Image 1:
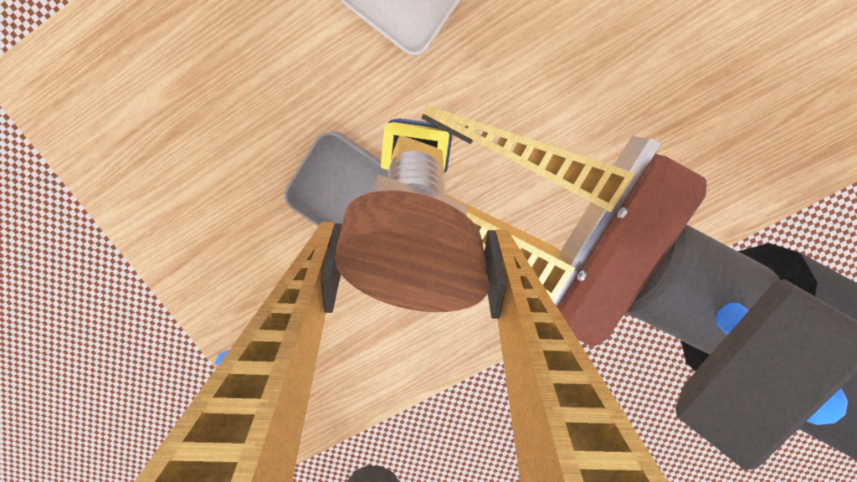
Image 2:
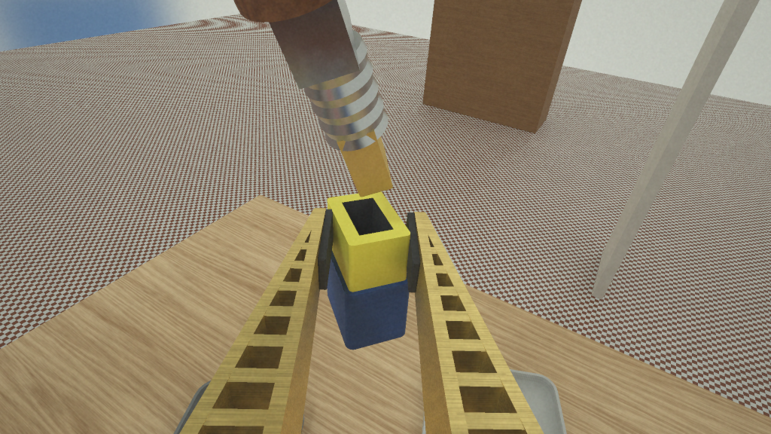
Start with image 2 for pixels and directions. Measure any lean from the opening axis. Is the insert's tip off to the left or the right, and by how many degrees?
The right, 17°
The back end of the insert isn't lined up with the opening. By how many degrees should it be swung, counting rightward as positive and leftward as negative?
+17°
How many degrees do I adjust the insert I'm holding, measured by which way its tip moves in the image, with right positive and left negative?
-17°
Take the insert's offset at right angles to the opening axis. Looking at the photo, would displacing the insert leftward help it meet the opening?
Yes
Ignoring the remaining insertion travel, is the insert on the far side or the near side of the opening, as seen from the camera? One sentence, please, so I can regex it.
It is on the near side.
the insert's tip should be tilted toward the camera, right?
yes
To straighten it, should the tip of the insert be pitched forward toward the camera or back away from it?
The tip should be pitched forward toward the camera.
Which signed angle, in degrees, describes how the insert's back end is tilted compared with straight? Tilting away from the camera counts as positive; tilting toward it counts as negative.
-13°
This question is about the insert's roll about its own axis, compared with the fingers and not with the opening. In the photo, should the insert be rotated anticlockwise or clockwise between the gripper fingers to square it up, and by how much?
It should be rotated 18° anticlockwise between the fingers.
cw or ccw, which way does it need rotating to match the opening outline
ccw
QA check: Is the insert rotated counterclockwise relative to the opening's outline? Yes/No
No
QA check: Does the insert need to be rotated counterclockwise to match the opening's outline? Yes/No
Yes
